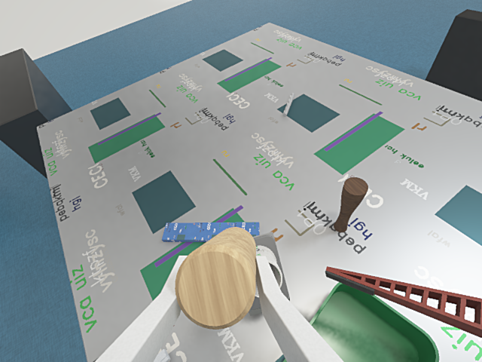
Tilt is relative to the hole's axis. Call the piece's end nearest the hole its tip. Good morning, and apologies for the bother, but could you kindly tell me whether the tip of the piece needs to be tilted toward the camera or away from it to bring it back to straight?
Toward
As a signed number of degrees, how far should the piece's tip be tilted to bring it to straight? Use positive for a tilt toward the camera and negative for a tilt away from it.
+5.8°
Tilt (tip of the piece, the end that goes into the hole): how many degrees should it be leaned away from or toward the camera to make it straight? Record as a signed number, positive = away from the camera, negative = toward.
-5.8°
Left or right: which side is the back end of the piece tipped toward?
Left
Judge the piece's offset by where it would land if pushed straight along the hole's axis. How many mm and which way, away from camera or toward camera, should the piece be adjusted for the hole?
42.1 mm away from the camera.
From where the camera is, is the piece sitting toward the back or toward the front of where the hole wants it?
front
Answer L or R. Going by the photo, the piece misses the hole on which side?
L
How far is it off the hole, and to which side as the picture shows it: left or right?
16.7 mm to the left
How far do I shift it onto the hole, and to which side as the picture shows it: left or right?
16.7 mm to the right
